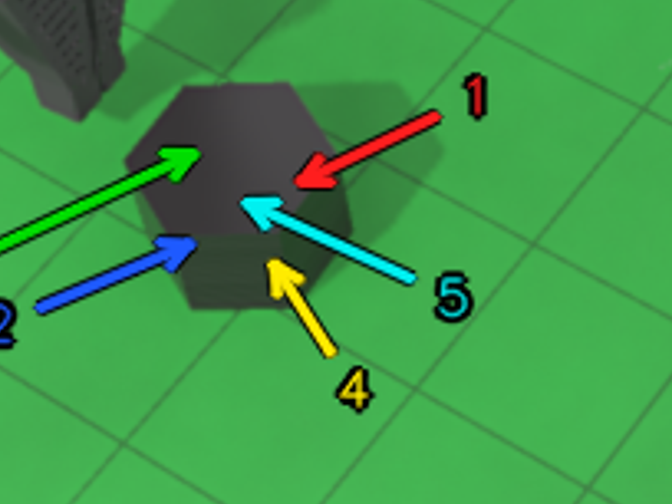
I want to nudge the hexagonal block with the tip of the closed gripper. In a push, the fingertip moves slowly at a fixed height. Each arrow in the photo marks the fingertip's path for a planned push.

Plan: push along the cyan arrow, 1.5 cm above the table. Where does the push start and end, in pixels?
From (410, 278) to (247, 203)

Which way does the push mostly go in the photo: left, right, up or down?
left

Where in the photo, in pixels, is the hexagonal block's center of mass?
(240, 196)

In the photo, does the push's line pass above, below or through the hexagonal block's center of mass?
Through it

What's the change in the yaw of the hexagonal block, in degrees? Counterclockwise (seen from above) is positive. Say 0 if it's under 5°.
0
